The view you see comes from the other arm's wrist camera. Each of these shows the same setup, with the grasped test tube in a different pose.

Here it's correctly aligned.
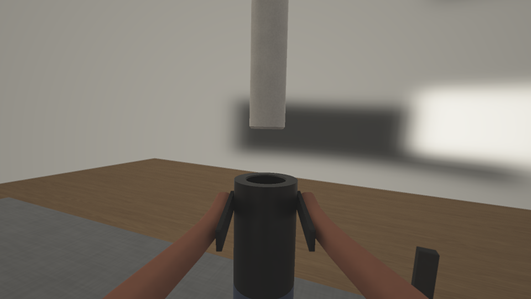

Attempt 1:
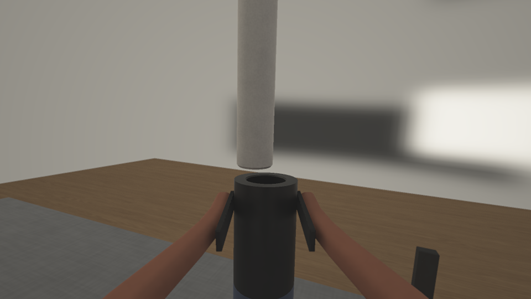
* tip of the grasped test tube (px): (254, 165)
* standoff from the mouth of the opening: 6.8 mm
